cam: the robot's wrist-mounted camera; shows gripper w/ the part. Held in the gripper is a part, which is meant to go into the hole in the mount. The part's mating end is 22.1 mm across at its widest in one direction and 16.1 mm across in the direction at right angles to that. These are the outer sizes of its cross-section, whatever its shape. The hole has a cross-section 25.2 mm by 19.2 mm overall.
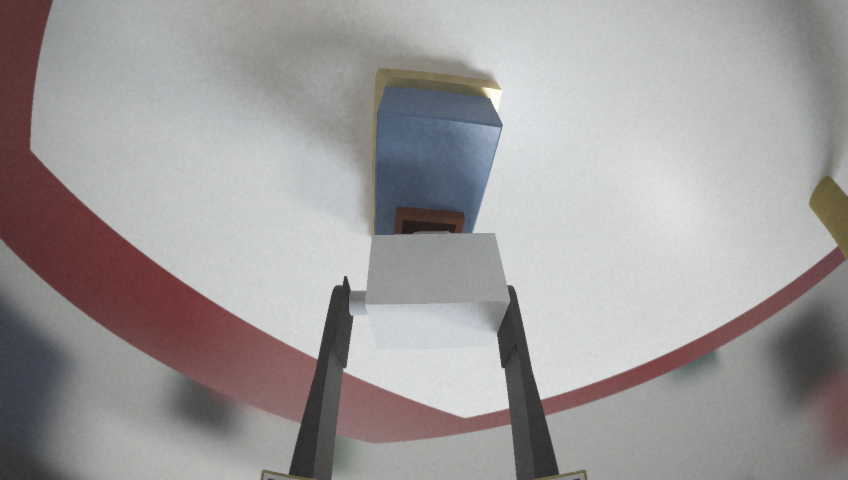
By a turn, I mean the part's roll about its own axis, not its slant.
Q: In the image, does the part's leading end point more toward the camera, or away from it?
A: away
